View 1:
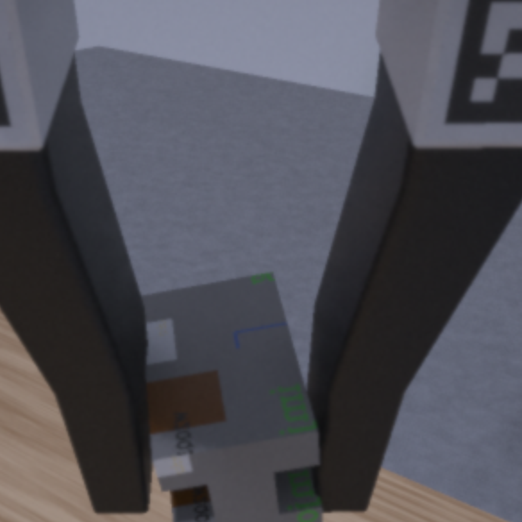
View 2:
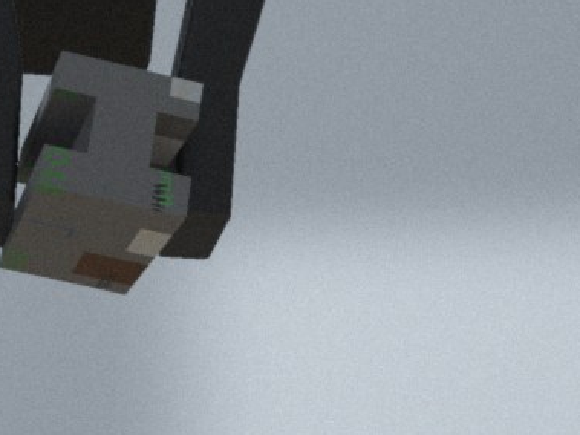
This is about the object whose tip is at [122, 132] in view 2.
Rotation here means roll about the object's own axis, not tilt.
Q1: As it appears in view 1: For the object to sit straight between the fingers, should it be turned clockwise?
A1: yes
